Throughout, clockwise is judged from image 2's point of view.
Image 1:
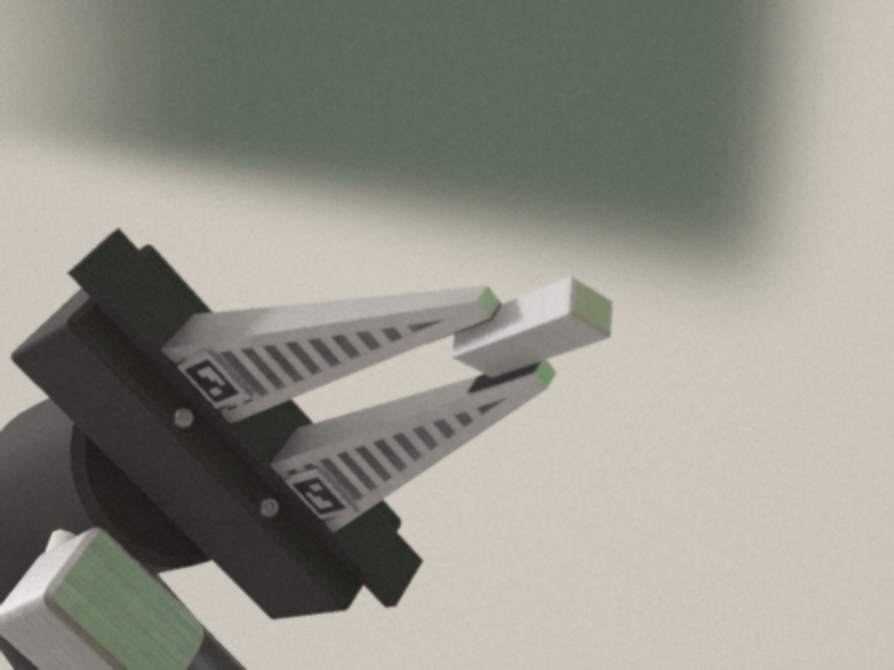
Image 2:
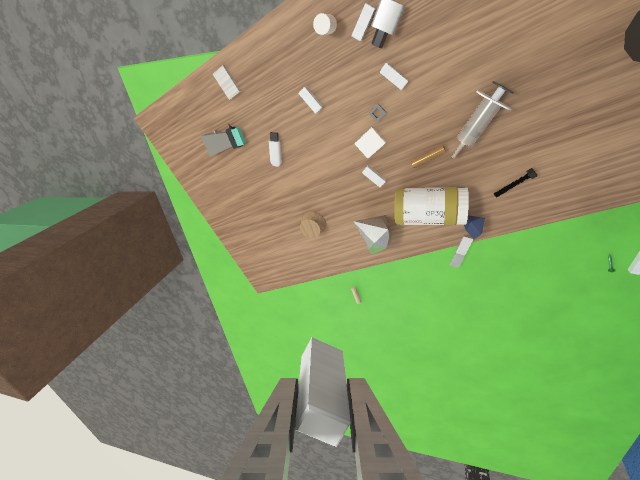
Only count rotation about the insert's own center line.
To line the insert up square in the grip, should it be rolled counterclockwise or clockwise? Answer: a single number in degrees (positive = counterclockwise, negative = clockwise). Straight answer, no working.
26
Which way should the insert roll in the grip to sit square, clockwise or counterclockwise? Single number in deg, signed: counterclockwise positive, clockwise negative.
26
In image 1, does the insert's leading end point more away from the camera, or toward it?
toward
